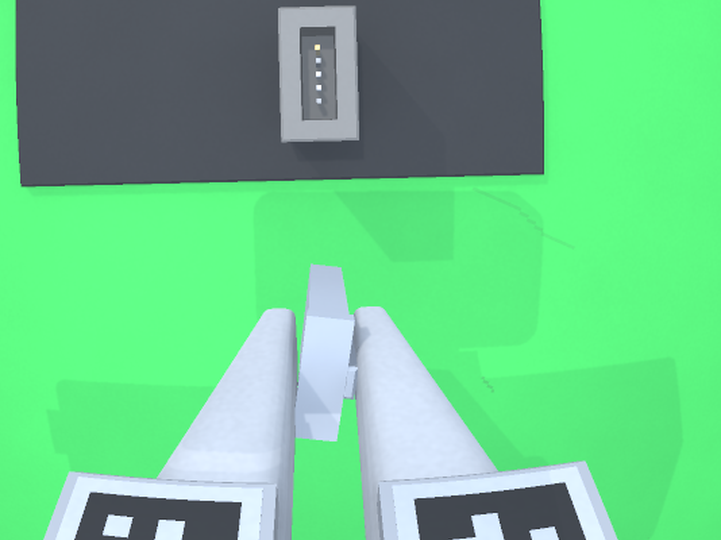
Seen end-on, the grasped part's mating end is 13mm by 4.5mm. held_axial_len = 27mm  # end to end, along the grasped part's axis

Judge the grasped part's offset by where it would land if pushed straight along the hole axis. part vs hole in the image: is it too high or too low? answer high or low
low

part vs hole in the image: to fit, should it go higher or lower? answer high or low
high

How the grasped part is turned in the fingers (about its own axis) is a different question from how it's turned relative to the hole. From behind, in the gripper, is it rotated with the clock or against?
with

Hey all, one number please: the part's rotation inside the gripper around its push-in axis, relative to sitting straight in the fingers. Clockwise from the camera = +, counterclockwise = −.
8.1°

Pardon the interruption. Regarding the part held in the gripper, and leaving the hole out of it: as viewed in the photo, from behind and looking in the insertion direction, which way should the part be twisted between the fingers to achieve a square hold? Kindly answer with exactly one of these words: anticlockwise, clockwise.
anticlockwise

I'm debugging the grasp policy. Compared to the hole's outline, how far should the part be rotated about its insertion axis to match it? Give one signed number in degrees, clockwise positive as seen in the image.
-8.1°

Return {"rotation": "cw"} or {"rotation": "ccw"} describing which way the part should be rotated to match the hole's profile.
{"rotation": "ccw"}

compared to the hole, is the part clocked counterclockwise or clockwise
clockwise
